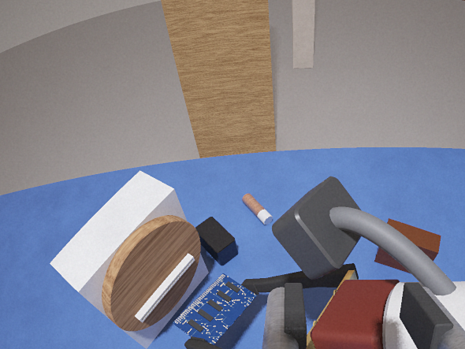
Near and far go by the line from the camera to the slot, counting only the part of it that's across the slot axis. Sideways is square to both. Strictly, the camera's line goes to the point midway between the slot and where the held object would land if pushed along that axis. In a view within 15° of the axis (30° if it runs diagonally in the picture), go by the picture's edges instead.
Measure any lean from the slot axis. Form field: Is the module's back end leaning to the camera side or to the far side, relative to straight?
The back end leans 7° to the far side.
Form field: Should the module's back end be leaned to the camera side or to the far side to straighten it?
The back end should be leaned 7° to the camera side.
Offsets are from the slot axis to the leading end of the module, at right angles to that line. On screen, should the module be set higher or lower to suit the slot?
lower
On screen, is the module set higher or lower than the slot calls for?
higher
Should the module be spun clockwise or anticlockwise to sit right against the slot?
anticlockwise
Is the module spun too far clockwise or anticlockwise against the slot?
clockwise
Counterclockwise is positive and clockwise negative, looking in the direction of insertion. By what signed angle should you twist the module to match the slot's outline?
+20°
